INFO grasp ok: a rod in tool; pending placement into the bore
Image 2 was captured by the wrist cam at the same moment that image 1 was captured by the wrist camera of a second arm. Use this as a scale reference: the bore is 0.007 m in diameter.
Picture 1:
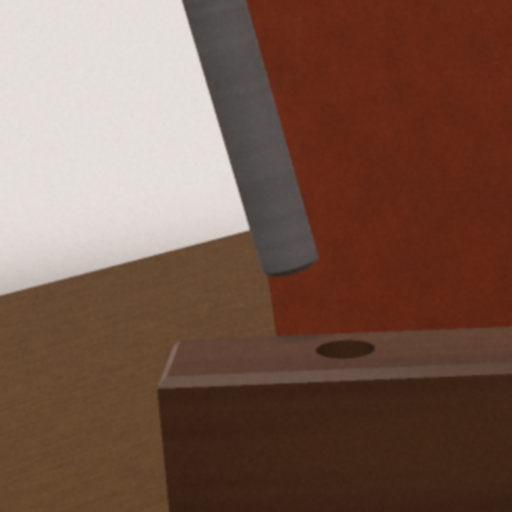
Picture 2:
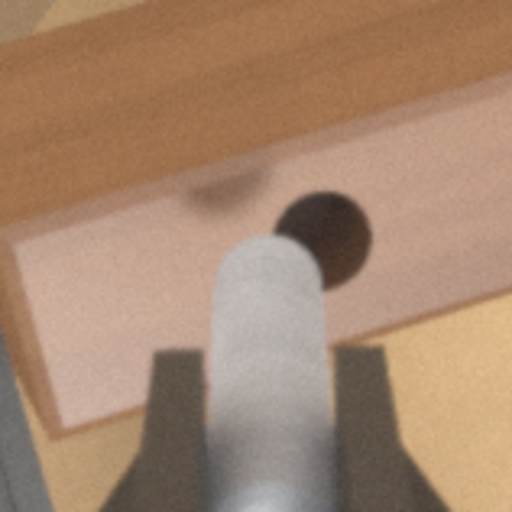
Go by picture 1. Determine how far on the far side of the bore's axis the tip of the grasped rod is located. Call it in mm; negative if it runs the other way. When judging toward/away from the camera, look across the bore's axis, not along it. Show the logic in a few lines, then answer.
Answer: Picture 1: leading end at (291, 270), bore at (345, 349)
Picture 2: leading end at (267, 283), bore at (322, 241)
Let g be the gap along the axis, d the offset away from picture 1's camera, and s the offset to the right in picture 1
s ≈ -5.8 mm
In picture 1 it looks 9.4 mm out along the axis: 0.95 g + 0.31 d + 0.01 s = 9.4
In picture 2 it looks -0.6 mm out along the axis: 0.35 g - 0.83 d + 0.44 s = -0.6
Solving: g = 9.4 mm, d = 1.6 mm
Final answer: 1.6

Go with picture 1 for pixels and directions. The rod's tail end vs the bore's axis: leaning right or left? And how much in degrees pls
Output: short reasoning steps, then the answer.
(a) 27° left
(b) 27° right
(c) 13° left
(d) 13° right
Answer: Leading end at (291, 270)
20 mm back along its center line: (242, 98)
If it were straight, that would be at (281, 93)
The difference has a component of 40.2 px left
At about 9.13 px/mm, that's 40.2 / 9.13 = 4.4 mm
Its tail end leans asin(4.4 / 20) = 13° that way, so its leading end points right
Final answer: c

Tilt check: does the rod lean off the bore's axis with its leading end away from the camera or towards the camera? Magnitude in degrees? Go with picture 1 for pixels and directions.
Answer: 4° towards

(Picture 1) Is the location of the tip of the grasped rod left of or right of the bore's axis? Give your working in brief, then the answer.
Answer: Leading end at (291, 270), bore at (345, 349)
Gap along the axis ≈ 9.4 mm
Pushed straight in, it lands at (296, 347)
Its miss has a component of 49.2 px left
Scale that way ≈ 8.55 px/mm
Offset = 49.2 / 8.55 = 5.8 mm
Final answer: left
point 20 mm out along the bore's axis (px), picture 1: (338, 179)
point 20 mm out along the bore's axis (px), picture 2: (405, 324)
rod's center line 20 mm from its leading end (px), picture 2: (269, 379)
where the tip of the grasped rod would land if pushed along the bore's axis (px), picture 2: (234, 246)
